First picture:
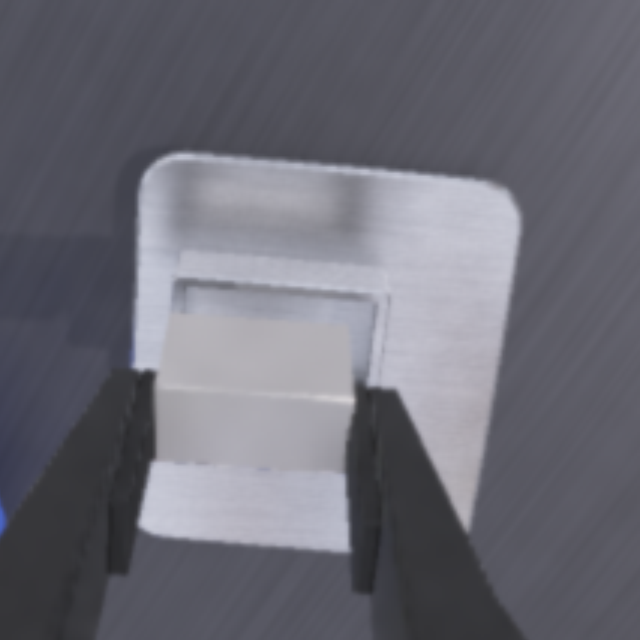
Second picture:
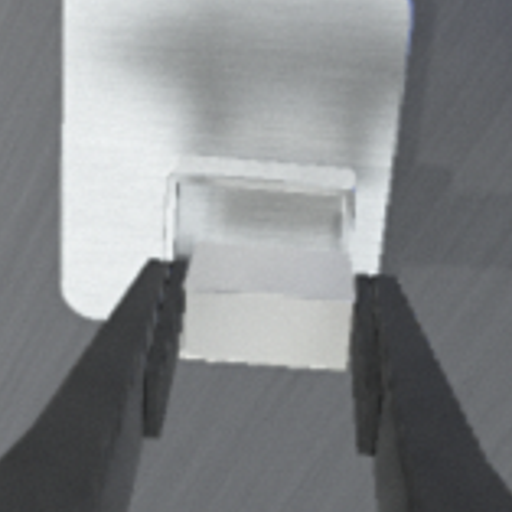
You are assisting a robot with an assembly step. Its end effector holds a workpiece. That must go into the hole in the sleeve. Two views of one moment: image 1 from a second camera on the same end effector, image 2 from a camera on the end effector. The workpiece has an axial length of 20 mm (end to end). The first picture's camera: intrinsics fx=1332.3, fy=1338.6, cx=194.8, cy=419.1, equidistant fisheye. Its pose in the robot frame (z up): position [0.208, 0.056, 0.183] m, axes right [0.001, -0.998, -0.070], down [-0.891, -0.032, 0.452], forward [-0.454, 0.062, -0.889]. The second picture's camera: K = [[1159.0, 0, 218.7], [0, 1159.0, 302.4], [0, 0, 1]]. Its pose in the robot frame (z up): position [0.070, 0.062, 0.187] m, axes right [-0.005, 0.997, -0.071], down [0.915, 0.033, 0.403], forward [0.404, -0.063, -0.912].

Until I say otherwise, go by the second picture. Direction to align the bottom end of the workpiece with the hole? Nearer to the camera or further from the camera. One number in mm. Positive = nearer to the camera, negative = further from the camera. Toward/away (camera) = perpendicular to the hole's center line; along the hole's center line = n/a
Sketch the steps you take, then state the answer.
The second picture: leading end at [271, 278], hole at [257, 231]
The first picture: leading end at [256, 353], hole at [276, 341]
Let g be the gap along the axis, d the offset away from the second picture's camera, and s the offset to the right in the second picture
s ≈ 2.8 mm
In the second picture it looks 6.9 mm out along the axis: 0.35 g + 0.94 d - 0.02 s = 6.9
In the first picture it looks 1.6 mm out along the axis: 0.4 g - 0.91 d - 0.06 s = 1.6
Solving: g = 11.5 mm, d = 3.1 mm
Answer: 3.1
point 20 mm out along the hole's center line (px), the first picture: [274, 405]
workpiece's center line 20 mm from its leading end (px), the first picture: [251, 430]
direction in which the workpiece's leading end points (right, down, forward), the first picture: [0.07, -0.49, 0.87]
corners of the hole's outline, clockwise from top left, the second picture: [176, 182], [346, 196], [336, 279], [172, 265]
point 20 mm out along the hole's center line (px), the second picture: [252, 279]
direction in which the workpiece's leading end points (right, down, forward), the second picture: [0.07, -0.36, 0.93]
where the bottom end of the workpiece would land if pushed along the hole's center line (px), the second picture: [273, 251]
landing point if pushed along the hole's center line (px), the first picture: [258, 319]
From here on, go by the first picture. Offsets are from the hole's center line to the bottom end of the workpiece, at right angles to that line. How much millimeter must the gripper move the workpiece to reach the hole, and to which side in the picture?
2.7 mm to the right
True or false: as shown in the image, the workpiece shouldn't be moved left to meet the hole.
True
